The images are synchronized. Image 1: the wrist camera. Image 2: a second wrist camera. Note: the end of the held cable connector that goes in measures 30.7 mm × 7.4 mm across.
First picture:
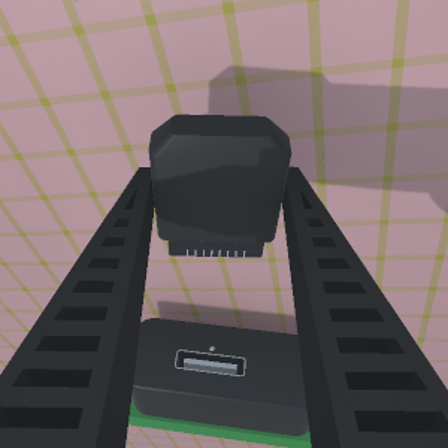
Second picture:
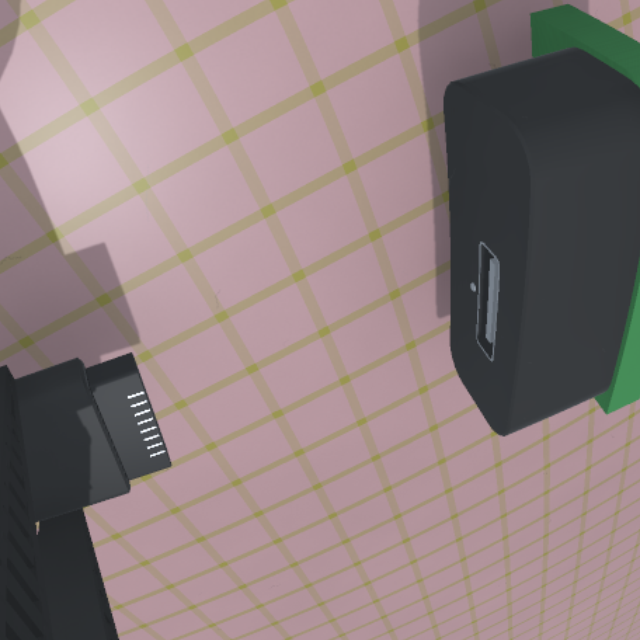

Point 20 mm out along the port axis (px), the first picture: [210, 342]
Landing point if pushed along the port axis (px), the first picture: [214, 359]

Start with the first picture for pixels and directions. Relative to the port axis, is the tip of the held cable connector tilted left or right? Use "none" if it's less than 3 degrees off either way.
none

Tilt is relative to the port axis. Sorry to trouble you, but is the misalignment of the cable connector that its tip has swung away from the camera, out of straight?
Yes

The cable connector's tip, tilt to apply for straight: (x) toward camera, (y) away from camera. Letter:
x
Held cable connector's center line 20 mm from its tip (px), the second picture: [69, 439]
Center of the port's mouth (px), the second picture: [487, 304]
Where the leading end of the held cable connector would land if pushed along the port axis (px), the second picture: [484, 293]
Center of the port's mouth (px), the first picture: [210, 362]
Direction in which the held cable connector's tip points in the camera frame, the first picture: [-0.01, 0.70, 0.72]

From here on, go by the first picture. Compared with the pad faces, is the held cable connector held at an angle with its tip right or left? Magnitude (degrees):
2 degrees left
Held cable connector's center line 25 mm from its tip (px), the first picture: [217, 198]

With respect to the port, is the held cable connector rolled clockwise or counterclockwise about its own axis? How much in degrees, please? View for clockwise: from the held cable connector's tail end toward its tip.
7 degrees counterclockwise
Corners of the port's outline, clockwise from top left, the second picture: [481, 241], [498, 262], [491, 360], [477, 340]
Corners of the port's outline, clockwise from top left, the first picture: [178, 350], [244, 358], [243, 375], [175, 366]
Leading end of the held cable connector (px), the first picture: [215, 248]
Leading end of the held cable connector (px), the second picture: [153, 411]
